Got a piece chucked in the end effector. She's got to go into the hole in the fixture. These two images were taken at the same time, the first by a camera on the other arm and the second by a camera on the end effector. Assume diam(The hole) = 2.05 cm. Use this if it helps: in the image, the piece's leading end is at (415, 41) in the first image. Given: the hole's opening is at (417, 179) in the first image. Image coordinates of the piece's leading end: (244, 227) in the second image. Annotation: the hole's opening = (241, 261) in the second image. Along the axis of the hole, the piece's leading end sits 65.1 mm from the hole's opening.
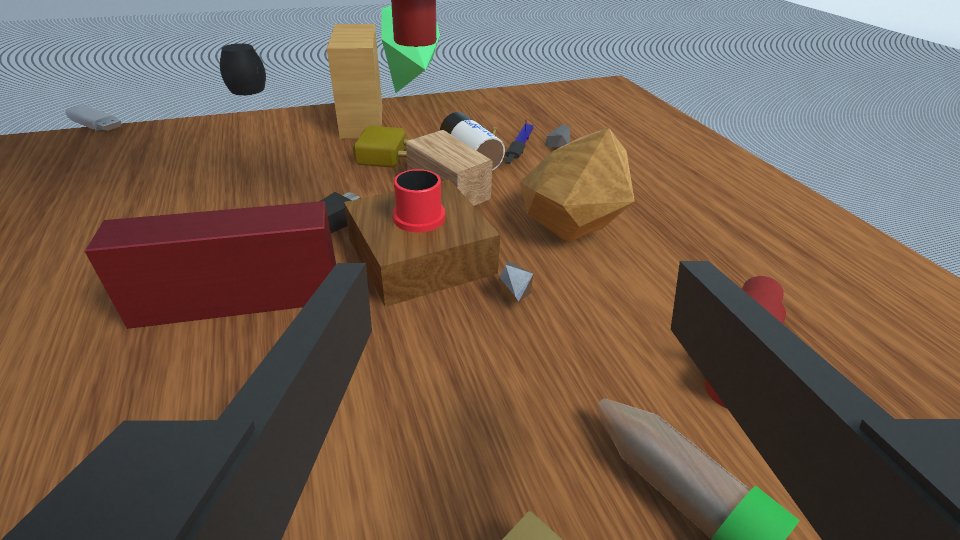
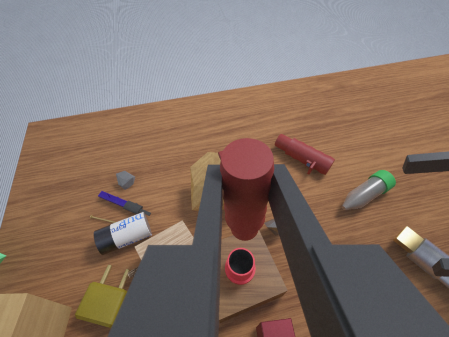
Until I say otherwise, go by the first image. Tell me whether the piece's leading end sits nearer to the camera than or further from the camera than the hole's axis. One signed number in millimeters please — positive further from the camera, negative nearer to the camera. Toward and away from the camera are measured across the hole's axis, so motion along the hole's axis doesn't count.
0
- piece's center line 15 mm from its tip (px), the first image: (413, 2)
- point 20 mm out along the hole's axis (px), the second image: (242, 253)
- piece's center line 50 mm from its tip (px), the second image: (246, 186)
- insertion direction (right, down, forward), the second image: [0.01, 0.58, 0.81]
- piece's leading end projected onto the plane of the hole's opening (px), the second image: (240, 258)
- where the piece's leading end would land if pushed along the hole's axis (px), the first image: (421, 179)
